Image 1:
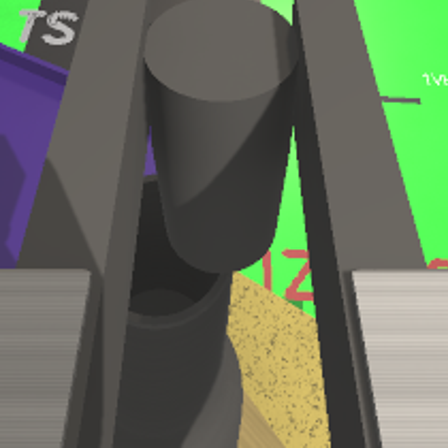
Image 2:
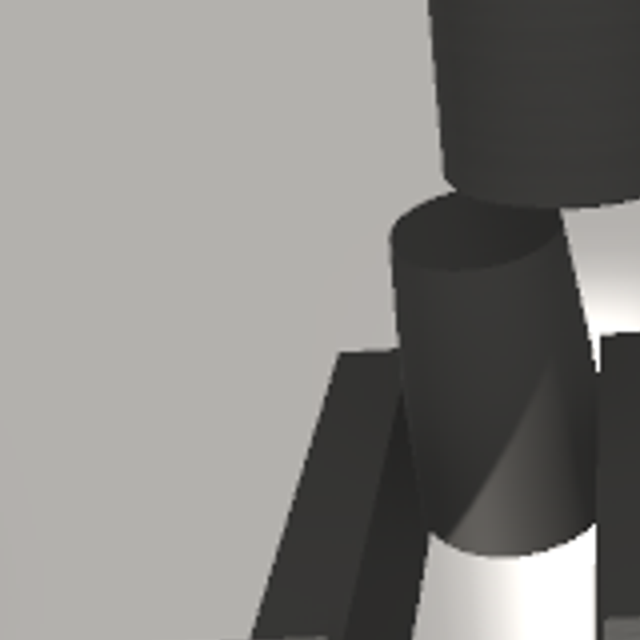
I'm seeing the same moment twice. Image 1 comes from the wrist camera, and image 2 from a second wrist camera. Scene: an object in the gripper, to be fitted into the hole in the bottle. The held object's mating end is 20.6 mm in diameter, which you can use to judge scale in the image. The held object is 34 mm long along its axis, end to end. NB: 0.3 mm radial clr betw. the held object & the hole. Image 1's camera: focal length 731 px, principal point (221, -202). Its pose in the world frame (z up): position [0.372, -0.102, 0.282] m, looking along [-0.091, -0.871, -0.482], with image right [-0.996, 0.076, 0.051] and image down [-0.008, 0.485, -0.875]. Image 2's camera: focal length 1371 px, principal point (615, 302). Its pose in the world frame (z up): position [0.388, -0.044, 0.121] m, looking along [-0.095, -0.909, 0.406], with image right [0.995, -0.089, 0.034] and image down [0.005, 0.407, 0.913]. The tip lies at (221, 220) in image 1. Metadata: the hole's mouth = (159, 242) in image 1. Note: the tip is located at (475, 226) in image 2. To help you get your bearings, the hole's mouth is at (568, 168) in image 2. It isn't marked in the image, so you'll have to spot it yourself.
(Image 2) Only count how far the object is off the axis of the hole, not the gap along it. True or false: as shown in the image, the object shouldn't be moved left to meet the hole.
True
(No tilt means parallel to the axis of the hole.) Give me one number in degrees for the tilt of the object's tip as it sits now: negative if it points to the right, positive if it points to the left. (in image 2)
+3.6°
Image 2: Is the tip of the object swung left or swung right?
It's swung left.
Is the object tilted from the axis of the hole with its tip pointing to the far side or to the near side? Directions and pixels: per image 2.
near side
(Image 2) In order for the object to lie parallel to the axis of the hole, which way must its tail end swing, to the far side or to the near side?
near side
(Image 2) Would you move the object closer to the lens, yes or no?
Yes
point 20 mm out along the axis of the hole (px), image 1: (161, 163)
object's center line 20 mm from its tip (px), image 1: (221, 121)
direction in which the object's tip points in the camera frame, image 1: [0.00, 0.93, 0.36]
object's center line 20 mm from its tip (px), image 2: (501, 390)
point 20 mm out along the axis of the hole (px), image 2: (578, 352)
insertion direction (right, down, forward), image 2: [-0.03, -0.91, -0.41]
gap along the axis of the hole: 5.9 mm
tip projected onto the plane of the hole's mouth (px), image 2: (471, 169)
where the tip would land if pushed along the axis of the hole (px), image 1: (219, 242)
